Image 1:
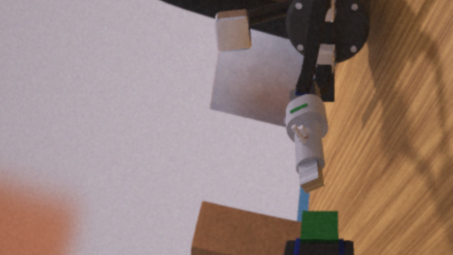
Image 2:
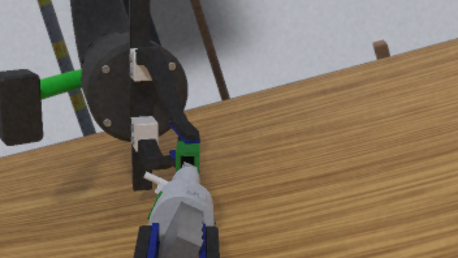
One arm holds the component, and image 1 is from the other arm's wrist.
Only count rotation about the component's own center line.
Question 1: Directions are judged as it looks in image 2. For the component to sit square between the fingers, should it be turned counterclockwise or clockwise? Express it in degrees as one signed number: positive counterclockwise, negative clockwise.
25

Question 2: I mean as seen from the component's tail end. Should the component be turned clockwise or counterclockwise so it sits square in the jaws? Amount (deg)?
25 deg counterclockwise

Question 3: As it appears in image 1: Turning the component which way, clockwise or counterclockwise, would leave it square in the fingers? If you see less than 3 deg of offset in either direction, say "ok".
clockwise

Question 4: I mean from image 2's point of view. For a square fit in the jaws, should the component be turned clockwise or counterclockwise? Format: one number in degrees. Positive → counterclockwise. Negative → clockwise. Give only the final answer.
25
